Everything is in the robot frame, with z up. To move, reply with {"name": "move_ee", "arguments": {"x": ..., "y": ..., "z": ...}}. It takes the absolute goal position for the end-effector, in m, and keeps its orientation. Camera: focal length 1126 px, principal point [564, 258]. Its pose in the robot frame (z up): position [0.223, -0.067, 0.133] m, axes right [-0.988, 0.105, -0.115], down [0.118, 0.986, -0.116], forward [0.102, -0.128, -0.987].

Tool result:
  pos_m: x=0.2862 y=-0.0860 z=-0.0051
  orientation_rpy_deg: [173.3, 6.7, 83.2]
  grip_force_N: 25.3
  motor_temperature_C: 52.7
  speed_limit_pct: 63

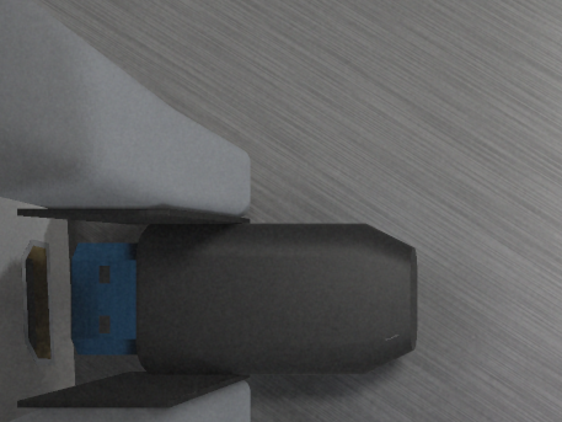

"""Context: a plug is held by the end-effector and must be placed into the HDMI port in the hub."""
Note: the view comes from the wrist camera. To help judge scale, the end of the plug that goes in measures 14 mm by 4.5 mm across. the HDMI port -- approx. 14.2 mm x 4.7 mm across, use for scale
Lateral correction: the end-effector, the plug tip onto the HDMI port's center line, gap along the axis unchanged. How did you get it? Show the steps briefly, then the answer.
Now at x=0.2862 y=-0.0860 z=-0.0051
Move by x=0.0000 y=0.0000 z=0.0013
x: 0.2862 + 0.0000 = 0.2862
y: -0.0860 + 0.0000 = -0.0860
z: -0.0051 + 0.0013 = -0.0038
Answer: {"name": "move_ee", "arguments": {"x": 0.2862, "y": -0.0860, "z": -0.0038}}

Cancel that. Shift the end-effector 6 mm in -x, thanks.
{"name": "move_ee", "arguments": {"x": 0.2802, "y": -0.0860, "z": -0.0051}}
